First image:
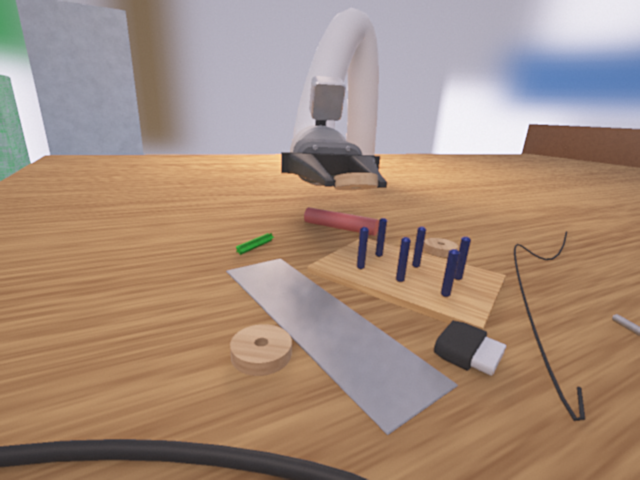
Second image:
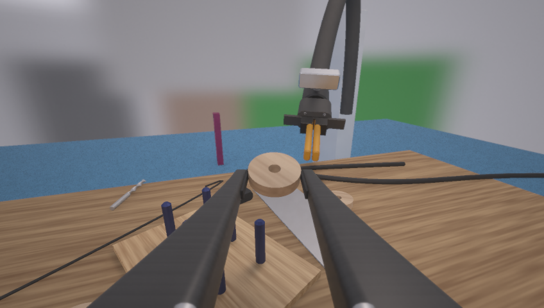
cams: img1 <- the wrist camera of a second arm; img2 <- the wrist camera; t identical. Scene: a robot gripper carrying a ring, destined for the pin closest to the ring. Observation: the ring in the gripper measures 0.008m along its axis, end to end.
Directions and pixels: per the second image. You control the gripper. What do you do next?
Tilt the ring's top 19.7 degrees farther from the camera, pivoting on its leading end. Move the ring 9.9 mm left and 0.7 mm farther from the camera. Then slide it straight on.
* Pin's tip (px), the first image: (364, 227)
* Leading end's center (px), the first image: (355, 187)
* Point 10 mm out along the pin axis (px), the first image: (365, 215)
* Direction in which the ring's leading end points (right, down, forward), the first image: [0.03, 1.00, 0.02]
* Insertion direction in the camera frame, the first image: [-0.05, 0.94, 0.35]
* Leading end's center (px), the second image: (274, 178)
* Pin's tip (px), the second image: (259, 220)
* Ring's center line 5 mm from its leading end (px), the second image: (274, 172)
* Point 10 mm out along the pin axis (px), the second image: (259, 207)
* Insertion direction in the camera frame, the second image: [0.00, 0.94, 0.34]
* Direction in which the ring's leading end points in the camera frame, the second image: [-0.03, 0.77, 0.64]
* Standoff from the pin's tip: 31.4 mm
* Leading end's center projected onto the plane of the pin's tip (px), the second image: (274, 220)
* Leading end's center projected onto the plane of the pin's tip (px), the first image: (352, 227)
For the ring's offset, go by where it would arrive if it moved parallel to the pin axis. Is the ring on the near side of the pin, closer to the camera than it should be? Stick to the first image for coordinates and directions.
Yes
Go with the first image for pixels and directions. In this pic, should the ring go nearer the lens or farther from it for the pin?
Farther
